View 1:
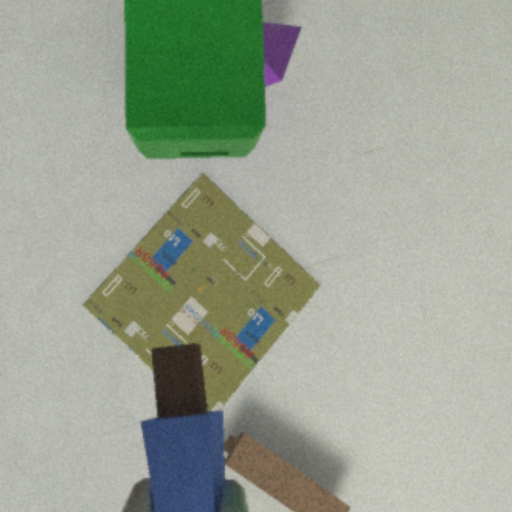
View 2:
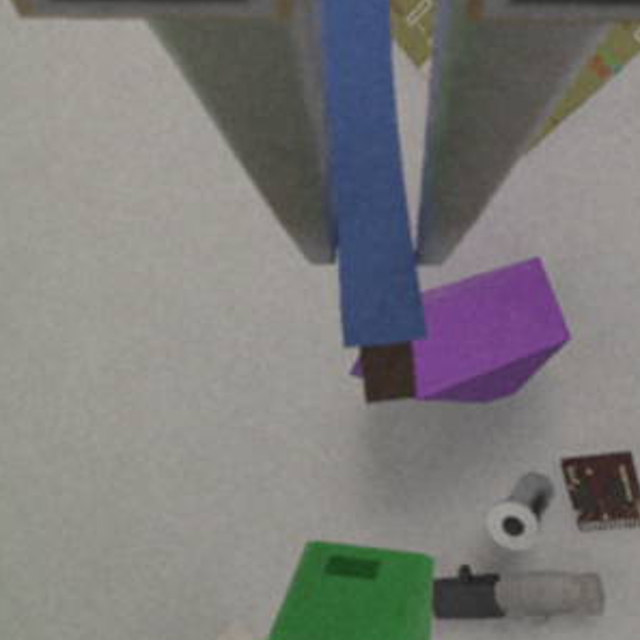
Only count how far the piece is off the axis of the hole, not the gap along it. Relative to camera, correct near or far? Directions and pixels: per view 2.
Far
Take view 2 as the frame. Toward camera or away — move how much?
1.8 mm away from the camera.
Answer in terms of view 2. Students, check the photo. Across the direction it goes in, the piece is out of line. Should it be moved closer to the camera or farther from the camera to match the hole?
Farther
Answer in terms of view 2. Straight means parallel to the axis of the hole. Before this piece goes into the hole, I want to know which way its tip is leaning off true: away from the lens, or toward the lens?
Away from the lens
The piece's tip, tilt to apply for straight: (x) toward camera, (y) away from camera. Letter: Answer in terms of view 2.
x
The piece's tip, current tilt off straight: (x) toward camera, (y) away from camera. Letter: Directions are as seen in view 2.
y
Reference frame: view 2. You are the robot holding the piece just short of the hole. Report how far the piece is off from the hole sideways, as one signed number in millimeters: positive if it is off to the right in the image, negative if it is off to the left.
+4.8 mm
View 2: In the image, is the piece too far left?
No
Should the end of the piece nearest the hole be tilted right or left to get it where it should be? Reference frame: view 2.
left
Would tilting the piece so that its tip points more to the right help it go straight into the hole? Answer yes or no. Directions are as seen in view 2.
no
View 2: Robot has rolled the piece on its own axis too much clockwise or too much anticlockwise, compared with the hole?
anticlockwise
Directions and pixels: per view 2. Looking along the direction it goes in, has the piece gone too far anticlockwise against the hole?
Yes
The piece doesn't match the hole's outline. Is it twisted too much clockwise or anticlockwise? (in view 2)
anticlockwise
